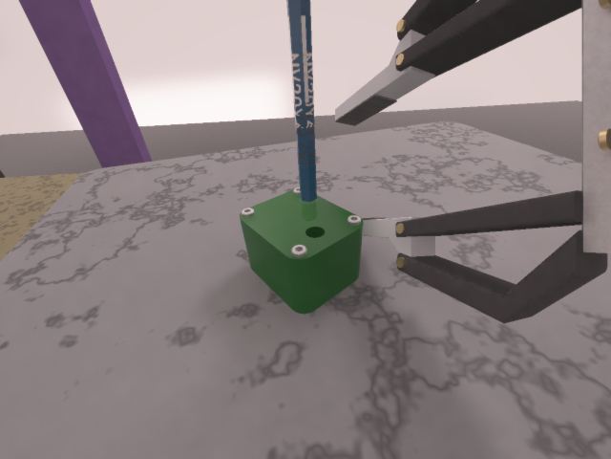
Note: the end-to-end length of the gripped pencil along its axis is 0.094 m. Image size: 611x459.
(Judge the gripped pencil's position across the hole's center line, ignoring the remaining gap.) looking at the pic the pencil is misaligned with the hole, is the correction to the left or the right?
to the right

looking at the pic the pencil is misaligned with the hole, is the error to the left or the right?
to the left

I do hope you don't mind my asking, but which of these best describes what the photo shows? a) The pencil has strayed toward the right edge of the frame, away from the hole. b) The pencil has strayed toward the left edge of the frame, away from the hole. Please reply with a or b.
b

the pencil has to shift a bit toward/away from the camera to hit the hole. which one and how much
away, 6.2 mm

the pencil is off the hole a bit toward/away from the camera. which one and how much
toward, 6.2 mm
